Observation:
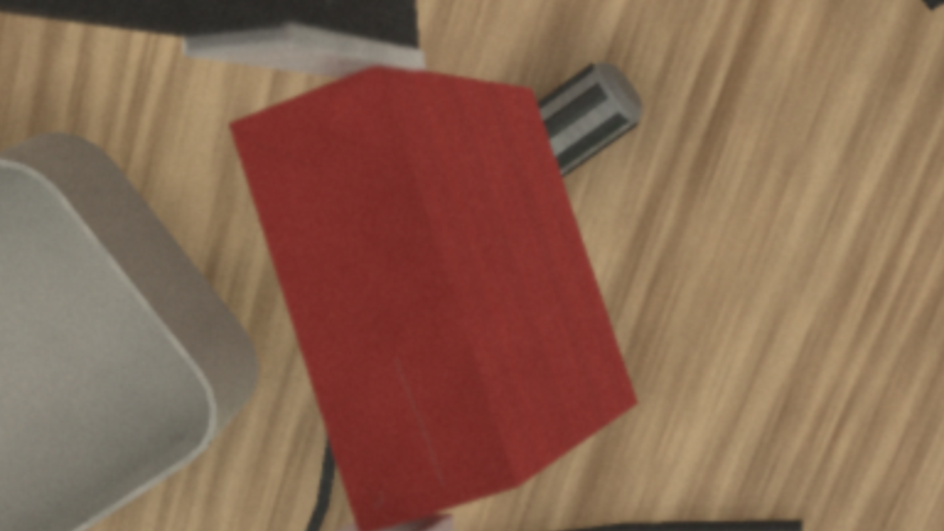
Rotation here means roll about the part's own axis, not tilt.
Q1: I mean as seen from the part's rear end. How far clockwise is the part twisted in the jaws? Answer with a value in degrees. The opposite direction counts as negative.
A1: -15

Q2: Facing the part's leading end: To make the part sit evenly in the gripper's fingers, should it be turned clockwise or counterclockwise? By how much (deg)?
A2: 15 degrees counterclockwise
